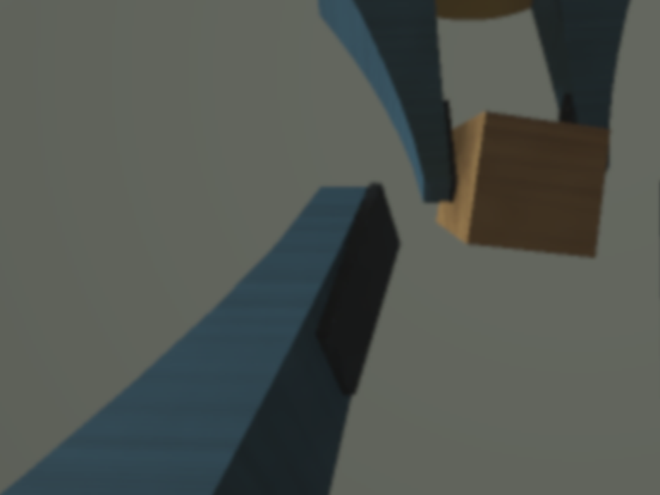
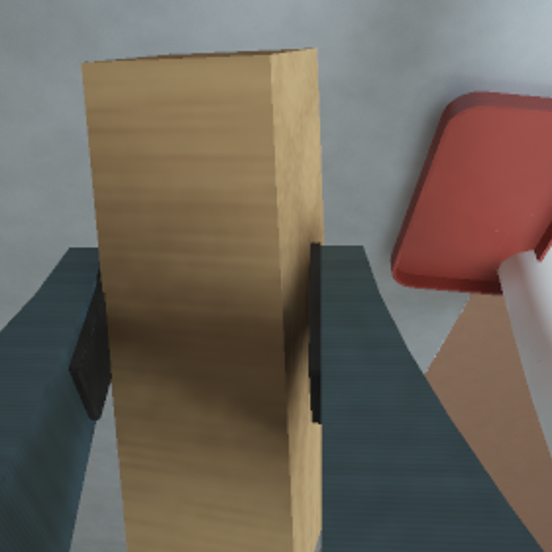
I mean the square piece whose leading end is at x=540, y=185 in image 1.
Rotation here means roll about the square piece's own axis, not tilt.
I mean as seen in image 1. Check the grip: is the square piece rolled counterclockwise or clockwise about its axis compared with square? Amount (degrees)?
clockwise, 11.7°
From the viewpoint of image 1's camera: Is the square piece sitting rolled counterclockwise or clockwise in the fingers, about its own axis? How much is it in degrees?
clockwise, 11.7°
